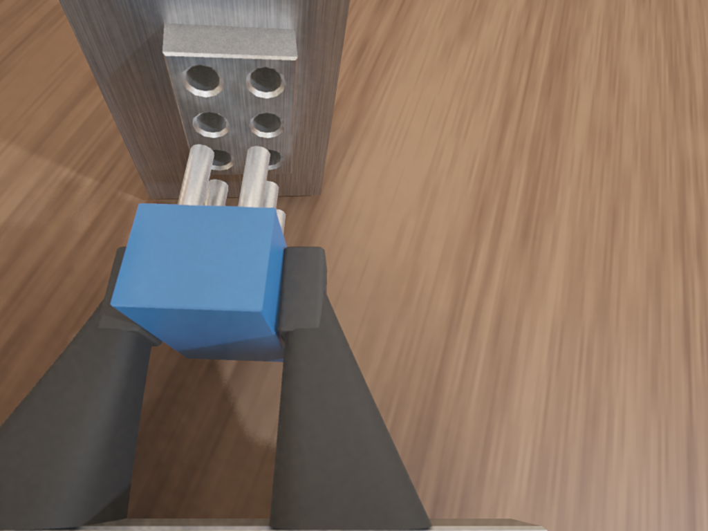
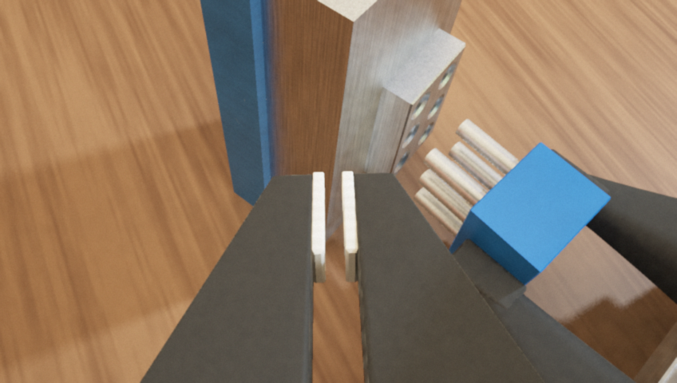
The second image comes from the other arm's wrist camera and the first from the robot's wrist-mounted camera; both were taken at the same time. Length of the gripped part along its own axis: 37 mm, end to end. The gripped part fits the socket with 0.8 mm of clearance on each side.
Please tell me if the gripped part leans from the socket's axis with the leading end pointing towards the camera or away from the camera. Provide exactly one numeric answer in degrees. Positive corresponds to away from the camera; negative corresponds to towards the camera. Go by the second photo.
5.3
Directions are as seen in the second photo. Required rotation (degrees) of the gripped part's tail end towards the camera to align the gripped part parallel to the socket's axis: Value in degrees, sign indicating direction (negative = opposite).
-5.3
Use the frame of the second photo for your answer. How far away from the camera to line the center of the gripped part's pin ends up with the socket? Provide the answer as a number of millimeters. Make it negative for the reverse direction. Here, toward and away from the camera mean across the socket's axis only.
-9
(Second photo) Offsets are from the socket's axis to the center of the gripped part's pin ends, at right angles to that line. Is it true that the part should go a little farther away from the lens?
No
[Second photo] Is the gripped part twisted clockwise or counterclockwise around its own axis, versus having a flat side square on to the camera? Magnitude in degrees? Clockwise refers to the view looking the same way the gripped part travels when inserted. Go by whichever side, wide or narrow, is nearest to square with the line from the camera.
clockwise, 25.0°
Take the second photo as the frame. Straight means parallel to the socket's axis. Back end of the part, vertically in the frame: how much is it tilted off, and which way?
8.1°, down
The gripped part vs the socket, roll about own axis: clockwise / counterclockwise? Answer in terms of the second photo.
counterclockwise
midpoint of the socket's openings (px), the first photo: (239, 125)
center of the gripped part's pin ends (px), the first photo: (243, 186)
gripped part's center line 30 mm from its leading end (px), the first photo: (223, 305)
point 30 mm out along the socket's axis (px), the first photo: (243, 245)
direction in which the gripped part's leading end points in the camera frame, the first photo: [0.04, -0.91, 0.42]
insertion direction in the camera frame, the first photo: [-0.13, -0.91, 0.40]
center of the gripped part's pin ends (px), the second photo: (439, 161)
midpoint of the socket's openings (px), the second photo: (423, 120)
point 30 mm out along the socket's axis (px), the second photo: (526, 184)
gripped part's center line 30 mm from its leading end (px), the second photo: (526, 238)
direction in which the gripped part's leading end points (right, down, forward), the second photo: [-0.68, -0.66, 0.32]
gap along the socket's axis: 8 mm
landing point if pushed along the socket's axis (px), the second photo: (414, 146)
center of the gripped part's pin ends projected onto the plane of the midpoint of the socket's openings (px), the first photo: (242, 158)
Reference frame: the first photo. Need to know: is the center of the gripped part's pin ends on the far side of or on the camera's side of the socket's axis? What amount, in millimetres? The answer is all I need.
far side, 11 mm
